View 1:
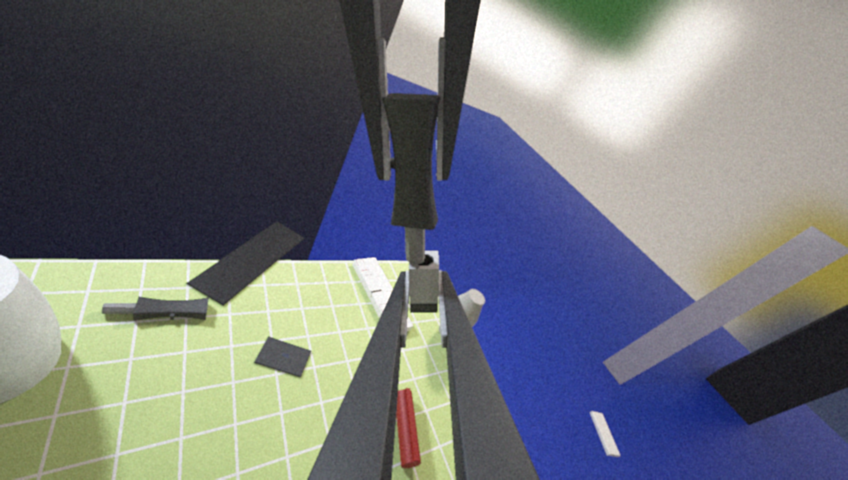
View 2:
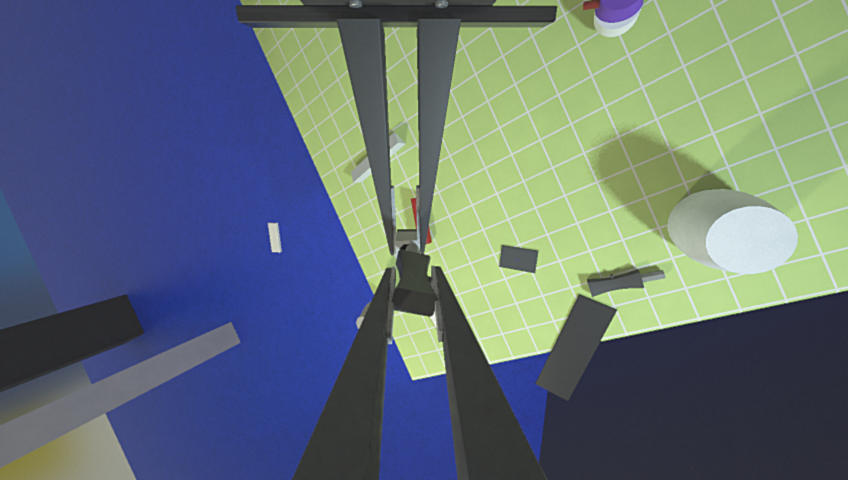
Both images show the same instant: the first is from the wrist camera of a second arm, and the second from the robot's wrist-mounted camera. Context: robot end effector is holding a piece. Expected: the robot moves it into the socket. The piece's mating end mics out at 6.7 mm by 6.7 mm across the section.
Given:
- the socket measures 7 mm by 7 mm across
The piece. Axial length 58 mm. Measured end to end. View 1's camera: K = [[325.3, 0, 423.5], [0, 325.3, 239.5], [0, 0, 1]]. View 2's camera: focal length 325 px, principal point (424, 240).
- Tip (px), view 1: (415, 259)
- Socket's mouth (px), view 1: (423, 259)
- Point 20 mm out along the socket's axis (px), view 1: (423, 214)
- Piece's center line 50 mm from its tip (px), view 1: (412, 125)
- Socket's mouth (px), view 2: (406, 251)
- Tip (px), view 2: (412, 249)
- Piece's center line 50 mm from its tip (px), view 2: (413, 292)
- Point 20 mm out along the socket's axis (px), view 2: (406, 265)
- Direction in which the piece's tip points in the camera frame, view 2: [-0.04, -0.30, 0.95]
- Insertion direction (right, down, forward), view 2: [-0.04, -0.30, 0.95]
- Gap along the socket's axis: 1.0 mm
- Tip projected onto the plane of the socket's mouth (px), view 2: (412, 249)
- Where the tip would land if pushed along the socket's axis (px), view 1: (415, 261)
